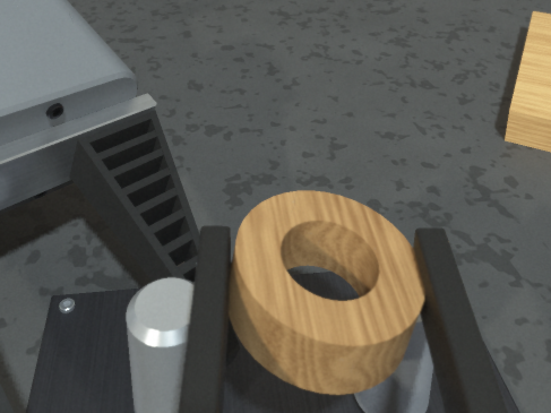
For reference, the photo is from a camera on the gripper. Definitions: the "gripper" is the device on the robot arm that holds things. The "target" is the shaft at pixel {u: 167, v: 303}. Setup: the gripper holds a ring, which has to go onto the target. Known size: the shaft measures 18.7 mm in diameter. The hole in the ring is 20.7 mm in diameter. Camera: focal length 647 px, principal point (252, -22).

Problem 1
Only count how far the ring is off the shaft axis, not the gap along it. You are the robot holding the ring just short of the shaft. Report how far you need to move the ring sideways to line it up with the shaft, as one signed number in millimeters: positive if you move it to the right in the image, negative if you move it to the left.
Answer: -32.7 mm
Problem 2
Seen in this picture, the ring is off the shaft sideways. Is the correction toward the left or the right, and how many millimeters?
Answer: Toward the left, 32.7 mm
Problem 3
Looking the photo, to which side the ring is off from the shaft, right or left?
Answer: Right
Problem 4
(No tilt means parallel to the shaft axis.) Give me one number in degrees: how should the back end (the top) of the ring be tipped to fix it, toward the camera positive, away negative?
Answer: -3°
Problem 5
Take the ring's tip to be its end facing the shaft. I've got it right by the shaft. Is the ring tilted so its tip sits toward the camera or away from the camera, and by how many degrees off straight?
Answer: Tip away from the camera, 3°
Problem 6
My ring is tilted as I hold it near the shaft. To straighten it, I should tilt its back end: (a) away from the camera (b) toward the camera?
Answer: a
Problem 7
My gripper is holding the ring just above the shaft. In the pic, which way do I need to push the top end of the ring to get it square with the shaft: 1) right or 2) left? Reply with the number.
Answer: 2
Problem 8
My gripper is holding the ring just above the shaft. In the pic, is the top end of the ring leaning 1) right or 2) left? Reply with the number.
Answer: 1
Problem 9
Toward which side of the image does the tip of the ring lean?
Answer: Left
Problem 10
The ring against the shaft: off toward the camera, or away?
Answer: toward the camera
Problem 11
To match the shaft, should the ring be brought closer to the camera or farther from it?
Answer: Farther
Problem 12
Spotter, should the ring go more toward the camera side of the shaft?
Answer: No
